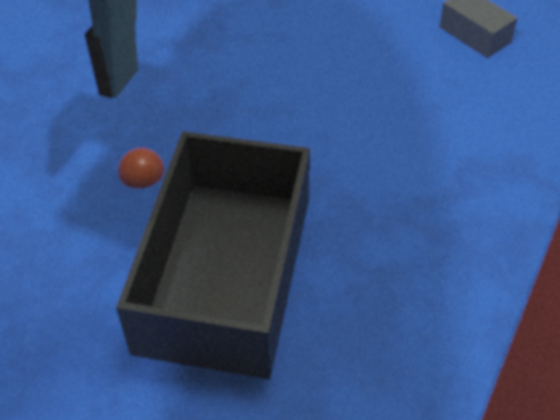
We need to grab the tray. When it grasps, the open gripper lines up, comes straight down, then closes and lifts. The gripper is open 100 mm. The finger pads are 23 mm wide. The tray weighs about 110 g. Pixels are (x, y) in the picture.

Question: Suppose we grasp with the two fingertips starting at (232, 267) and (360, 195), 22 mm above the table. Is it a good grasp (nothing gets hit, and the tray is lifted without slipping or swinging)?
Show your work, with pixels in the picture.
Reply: Way in: clear.
The fingers overlap it by 31 mm from their tips.
Width at the pads: 28 mm
Once gripped, the pads press on it head-on.
Weight: about 110 g
Center of mass: (224, 253), 47 mm horizontally from the middle of where it's gripped
The pads can hold that.
Answer: Yes
